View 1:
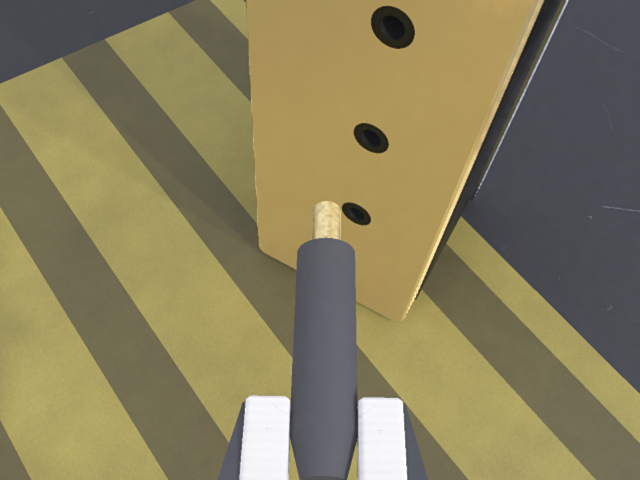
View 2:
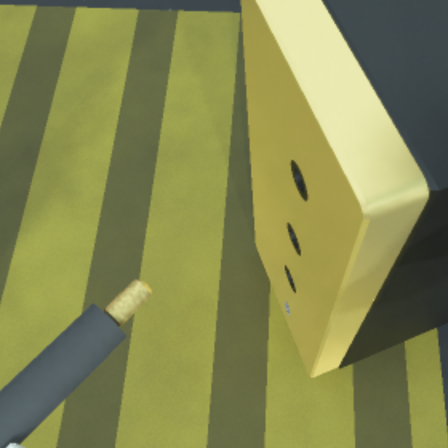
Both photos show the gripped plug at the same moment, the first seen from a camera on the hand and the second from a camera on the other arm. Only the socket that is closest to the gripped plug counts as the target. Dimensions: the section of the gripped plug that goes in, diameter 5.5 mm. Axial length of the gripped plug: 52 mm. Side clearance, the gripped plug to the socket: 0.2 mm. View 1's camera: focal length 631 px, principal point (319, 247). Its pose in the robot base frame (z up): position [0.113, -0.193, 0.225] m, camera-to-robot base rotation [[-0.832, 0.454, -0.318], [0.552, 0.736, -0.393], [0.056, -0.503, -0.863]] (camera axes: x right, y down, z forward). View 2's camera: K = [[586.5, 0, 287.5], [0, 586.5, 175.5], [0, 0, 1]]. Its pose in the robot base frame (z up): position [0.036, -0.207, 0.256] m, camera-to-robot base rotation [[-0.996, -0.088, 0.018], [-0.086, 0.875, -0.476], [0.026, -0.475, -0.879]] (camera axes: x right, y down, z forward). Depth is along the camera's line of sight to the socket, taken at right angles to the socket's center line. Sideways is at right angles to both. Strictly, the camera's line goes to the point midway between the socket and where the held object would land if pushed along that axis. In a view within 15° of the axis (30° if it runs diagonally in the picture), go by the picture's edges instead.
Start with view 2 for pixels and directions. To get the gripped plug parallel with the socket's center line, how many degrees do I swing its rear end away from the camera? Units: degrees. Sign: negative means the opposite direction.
15.0
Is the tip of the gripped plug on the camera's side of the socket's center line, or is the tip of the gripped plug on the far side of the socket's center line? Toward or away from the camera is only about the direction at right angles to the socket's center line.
far side
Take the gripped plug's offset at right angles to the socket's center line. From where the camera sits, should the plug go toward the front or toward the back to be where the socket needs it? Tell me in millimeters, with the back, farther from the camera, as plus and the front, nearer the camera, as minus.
-6 mm
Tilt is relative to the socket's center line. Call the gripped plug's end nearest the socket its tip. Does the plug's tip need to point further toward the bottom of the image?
Yes
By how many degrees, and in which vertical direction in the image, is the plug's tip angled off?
24.3° up
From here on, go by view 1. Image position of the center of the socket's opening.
(392, 27)
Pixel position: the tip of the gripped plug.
(326, 206)
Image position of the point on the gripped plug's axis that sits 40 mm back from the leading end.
(324, 405)
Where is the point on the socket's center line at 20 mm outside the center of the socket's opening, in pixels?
(349, 85)
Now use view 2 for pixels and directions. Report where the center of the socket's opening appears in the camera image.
(299, 180)
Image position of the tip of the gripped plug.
(145, 285)
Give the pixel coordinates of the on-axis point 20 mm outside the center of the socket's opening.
(219, 208)
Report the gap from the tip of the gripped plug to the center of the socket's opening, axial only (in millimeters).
42 mm
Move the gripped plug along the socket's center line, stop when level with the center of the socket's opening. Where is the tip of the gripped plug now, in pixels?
(309, 224)
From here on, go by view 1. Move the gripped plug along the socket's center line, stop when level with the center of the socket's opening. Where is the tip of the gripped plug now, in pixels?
(415, 76)
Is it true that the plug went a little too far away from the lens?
Yes
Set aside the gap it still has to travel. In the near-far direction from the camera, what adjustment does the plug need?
Move it nearer the camera.
